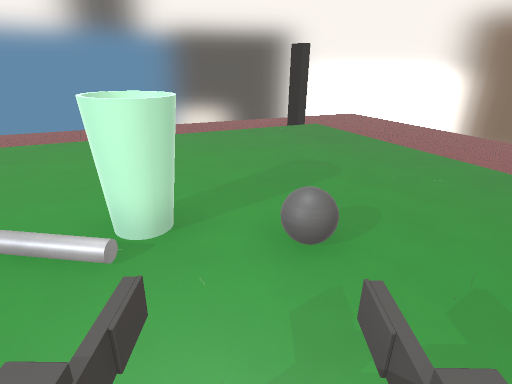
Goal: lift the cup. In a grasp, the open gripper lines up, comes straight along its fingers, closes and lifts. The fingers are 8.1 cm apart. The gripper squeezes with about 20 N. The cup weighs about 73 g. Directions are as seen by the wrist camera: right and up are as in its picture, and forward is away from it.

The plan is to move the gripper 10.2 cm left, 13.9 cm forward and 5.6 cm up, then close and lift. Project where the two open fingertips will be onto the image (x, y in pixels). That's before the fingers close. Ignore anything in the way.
[79, 170] and [179, 172]

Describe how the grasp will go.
It's held firmly, and lifts cleanly.

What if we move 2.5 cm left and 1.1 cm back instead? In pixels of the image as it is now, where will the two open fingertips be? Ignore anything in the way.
[61, 305] and [296, 309]

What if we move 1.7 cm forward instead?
[159, 282] and [346, 285]

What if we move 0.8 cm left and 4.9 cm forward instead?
[162, 265] and [314, 267]

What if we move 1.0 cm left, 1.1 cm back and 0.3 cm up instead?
[104, 298] and [341, 302]
